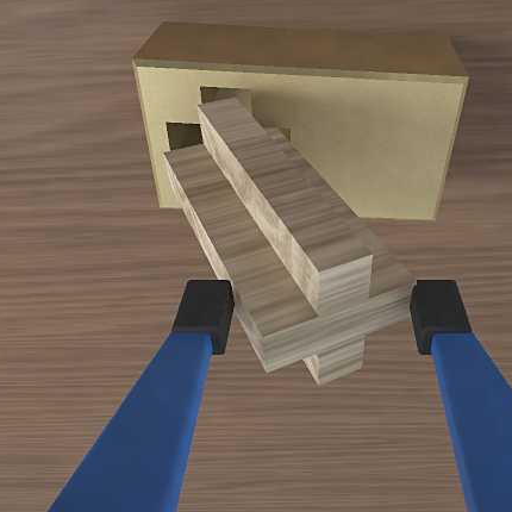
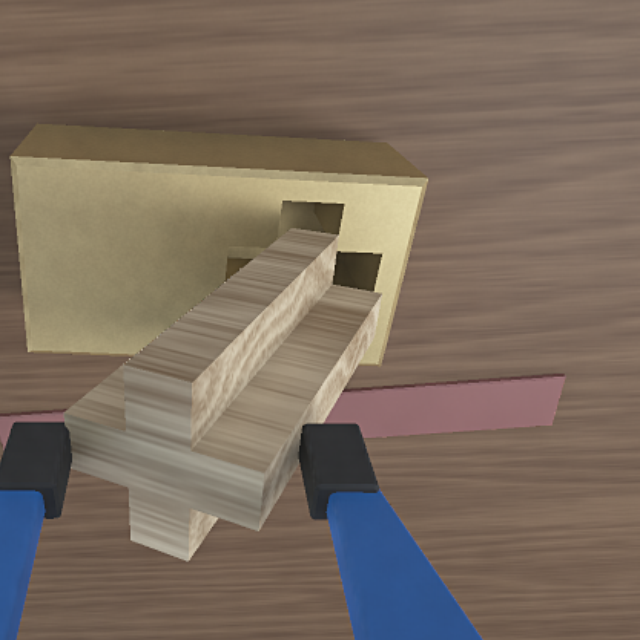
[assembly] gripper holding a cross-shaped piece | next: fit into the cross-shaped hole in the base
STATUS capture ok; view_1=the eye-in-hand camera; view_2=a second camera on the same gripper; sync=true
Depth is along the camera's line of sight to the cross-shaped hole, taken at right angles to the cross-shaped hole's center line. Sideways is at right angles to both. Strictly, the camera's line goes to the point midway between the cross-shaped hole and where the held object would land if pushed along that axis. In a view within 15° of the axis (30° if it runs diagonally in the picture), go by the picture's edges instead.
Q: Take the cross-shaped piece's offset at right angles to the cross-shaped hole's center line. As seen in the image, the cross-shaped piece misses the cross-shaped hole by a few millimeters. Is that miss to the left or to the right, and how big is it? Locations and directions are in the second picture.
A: To the left, 0.9 mm
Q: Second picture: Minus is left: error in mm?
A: -0.9 mm
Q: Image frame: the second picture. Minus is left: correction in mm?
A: 0.9 mm
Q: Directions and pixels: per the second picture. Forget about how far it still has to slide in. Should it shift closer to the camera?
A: Yes
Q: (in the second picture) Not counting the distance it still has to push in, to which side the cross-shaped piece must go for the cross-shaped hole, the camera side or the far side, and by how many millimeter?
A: To the camera side, 1.8 mm.
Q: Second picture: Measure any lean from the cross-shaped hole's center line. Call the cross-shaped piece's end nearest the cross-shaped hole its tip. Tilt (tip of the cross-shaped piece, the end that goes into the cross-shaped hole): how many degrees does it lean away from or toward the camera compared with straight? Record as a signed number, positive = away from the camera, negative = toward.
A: 14°
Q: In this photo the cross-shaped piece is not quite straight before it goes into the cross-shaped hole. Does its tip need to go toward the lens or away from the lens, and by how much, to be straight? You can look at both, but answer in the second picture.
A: Toward the lens, 14°
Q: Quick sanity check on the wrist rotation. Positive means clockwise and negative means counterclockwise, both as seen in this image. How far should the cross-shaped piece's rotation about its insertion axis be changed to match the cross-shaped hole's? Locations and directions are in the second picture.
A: 3°
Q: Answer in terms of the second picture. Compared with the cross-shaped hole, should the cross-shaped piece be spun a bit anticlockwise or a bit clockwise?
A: clockwise
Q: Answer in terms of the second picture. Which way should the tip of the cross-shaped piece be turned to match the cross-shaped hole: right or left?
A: Left
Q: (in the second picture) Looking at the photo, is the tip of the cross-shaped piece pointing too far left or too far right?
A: It's pointing too far right.
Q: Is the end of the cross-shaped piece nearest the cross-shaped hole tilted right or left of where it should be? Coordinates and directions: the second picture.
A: right
